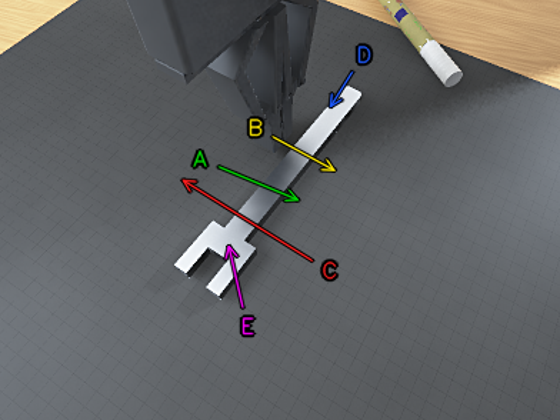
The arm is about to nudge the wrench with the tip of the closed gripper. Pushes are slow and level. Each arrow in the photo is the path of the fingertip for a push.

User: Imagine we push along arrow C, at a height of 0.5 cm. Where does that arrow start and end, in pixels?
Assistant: From (312, 260) to (183, 180)

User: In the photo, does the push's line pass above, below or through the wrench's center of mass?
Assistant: Below it

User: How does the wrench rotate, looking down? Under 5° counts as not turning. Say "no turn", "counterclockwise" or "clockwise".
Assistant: clockwise
